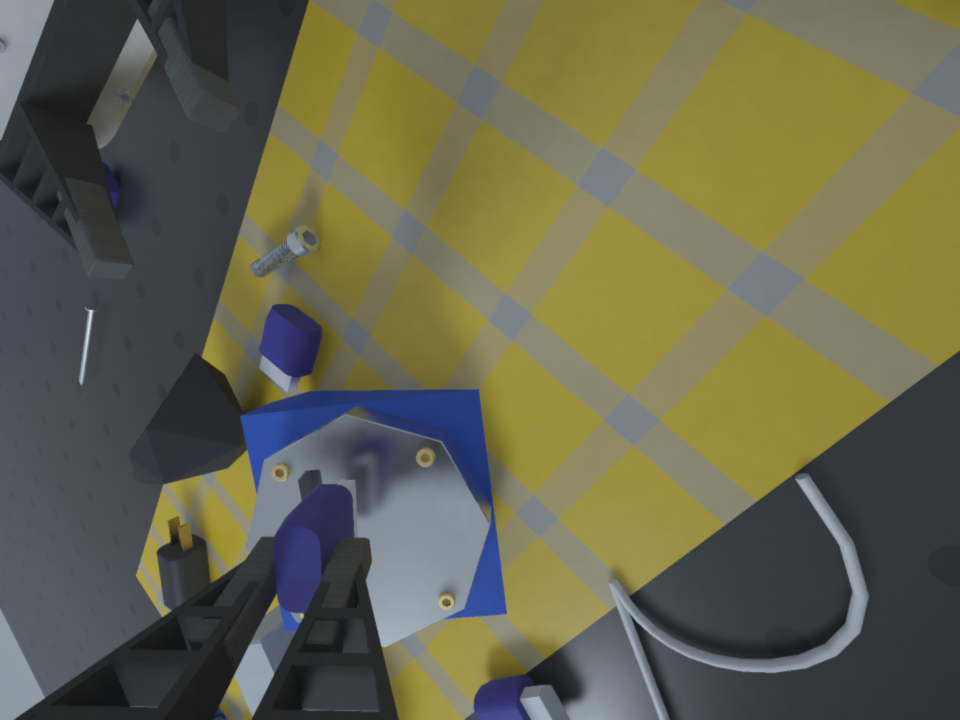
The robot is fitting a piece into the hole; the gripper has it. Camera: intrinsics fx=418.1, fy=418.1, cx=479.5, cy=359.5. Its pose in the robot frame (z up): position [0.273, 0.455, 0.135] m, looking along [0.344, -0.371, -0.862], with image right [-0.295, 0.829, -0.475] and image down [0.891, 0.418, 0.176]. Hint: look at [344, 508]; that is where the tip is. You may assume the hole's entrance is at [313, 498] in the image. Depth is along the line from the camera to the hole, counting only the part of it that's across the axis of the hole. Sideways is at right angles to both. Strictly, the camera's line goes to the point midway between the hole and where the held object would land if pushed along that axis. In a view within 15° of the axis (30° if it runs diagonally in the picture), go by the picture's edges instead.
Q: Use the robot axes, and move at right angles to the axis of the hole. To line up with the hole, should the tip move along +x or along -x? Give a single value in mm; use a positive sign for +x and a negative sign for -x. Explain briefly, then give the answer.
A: Move right ≈ -10.9 mm, along [0.37, 0.88, -0.30]
Move to the far side ≈ 9.2 mm, along [0.91, -0.27, 0.32]
x: -10.9 × 0.37 + 9.2 × 0.91 = 4.3 mm
Answer: 4.3
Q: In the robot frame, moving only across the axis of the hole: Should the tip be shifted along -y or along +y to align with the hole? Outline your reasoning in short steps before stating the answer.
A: Move right ≈ -10.9 mm, along [0.37, 0.88, -0.30]
Move to the far side ≈ 9.2 mm, along [0.91, -0.27, 0.32]
y: -10.9 × 0.88 + 9.2 × -0.27 = -12.1 mm
Answer: -y
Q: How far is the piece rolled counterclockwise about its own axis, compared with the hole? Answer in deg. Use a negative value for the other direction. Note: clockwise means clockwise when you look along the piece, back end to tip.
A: -7
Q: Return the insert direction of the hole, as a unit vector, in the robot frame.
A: [0.20, -0.39, -0.90]
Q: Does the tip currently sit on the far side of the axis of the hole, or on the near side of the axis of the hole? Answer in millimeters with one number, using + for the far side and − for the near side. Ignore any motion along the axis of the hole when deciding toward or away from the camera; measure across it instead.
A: -9.2
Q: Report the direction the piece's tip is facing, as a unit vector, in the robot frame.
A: [0.20, -0.39, -0.90]
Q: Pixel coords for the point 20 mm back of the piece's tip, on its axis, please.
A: [320, 540]
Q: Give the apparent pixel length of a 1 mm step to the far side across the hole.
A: 2.5
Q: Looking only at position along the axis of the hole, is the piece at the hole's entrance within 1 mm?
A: No
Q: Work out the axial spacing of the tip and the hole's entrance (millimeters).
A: 6.8
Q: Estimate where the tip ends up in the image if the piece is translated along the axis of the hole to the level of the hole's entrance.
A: [351, 499]
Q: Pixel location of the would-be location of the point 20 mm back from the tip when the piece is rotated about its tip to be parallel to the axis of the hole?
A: [320, 540]
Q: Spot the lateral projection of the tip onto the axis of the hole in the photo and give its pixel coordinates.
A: [304, 507]
